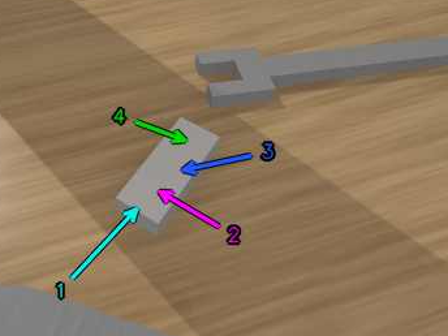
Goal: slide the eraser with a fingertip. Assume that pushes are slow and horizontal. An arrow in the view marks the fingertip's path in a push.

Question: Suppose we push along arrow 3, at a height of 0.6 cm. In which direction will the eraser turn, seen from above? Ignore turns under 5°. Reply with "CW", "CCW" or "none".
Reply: CCW
